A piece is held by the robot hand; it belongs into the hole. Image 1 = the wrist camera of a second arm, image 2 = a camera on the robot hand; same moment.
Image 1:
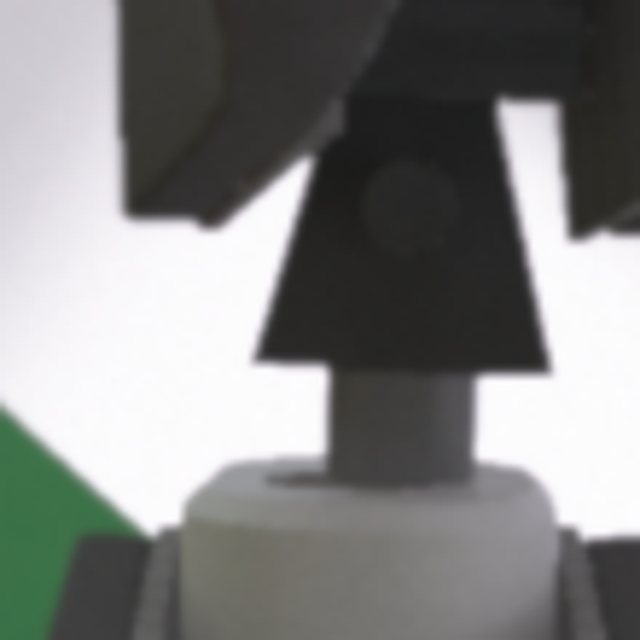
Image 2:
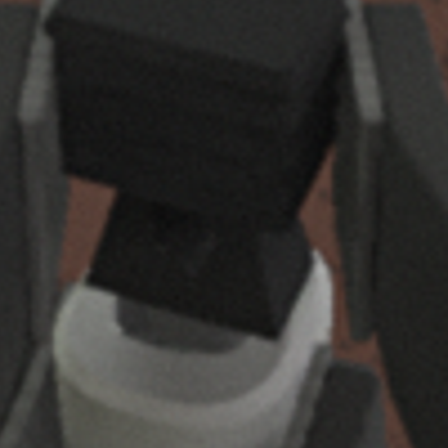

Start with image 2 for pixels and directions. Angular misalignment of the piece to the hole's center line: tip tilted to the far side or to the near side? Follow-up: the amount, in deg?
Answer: 1° to the far side

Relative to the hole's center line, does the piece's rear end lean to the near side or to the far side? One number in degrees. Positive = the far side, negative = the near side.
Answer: -1

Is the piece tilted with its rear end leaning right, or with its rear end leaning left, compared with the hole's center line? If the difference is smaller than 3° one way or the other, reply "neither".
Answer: neither

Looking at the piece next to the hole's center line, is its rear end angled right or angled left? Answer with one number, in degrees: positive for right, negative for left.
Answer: 1

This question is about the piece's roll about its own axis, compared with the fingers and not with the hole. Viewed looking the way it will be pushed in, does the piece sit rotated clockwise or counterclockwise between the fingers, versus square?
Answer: clockwise

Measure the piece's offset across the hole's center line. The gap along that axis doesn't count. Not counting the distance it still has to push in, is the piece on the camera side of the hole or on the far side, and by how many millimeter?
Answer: On the camera side, 1.5 mm.

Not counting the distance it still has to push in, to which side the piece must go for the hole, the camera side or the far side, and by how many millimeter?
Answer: To the far side, 1.5 mm.

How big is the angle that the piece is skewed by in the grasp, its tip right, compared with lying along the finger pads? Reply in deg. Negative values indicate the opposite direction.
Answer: 0
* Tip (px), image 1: [398, 478]
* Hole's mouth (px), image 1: [349, 481]
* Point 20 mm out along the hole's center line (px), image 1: [354, 127]
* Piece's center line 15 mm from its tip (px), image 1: [409, 212]
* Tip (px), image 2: [200, 324]
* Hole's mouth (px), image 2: [171, 315]
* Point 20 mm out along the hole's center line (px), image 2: [163, 143]
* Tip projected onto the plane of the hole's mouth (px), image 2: [200, 326]
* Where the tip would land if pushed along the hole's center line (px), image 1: [398, 482]

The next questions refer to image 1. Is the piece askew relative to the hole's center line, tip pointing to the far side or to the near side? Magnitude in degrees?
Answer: 0°

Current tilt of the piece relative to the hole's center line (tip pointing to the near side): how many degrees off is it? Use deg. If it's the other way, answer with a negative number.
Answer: 0
